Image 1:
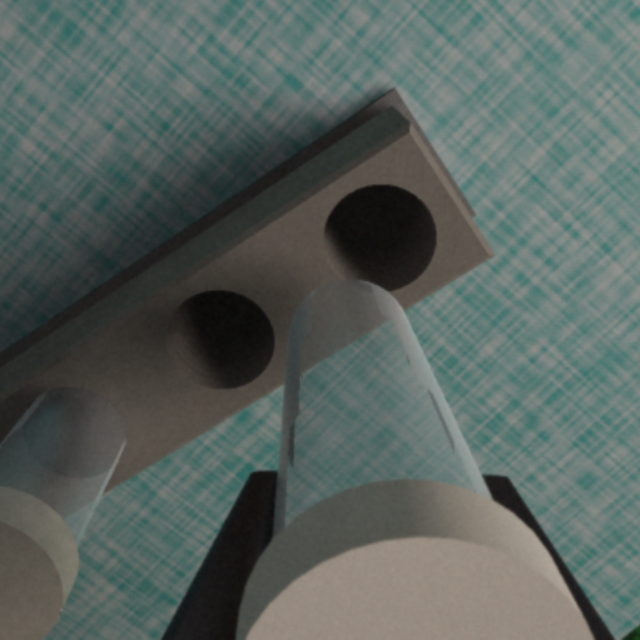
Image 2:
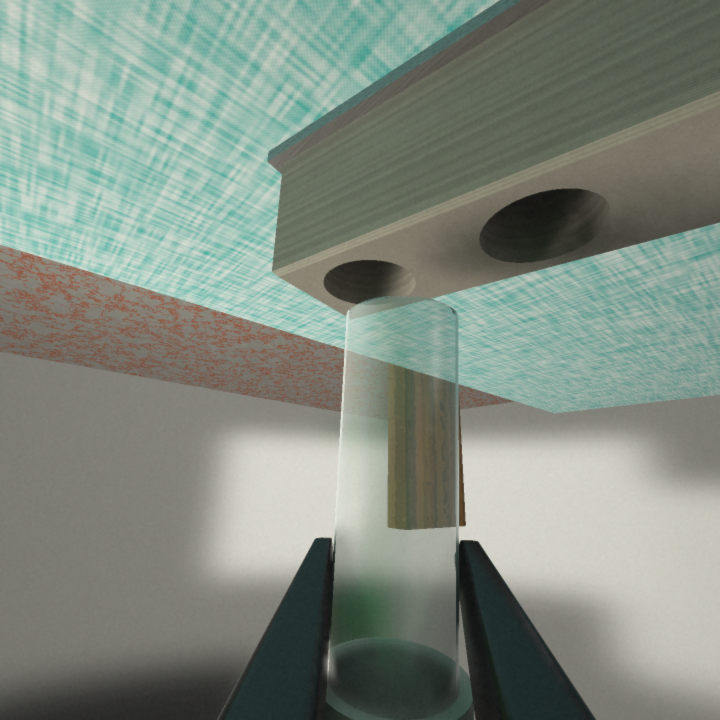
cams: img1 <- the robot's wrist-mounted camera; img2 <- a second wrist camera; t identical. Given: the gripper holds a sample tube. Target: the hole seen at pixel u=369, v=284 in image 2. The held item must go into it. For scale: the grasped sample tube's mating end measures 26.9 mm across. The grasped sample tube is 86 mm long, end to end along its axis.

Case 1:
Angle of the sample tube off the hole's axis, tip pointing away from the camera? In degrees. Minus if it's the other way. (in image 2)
-6
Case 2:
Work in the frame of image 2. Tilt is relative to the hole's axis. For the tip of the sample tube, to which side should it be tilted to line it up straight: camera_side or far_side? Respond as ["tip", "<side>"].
["tip", "far_side"]
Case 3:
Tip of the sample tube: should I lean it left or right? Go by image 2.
Left.
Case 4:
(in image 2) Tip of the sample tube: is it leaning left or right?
Right.
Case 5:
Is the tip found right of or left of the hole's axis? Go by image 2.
Right
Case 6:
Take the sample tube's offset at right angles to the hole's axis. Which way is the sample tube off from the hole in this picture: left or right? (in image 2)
right
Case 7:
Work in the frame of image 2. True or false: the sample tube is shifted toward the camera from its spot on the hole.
True
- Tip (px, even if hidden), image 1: [348, 336]
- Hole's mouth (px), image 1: [379, 239]
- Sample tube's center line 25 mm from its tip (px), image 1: [358, 388]
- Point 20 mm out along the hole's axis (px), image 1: [388, 269]
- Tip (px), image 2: [401, 313]
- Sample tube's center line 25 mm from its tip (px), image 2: [398, 416]
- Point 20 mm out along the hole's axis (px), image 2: [368, 347]
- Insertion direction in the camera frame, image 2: [0.03, -0.95, 0.30]
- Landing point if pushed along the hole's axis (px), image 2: [401, 253]
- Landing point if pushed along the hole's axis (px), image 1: [345, 304]
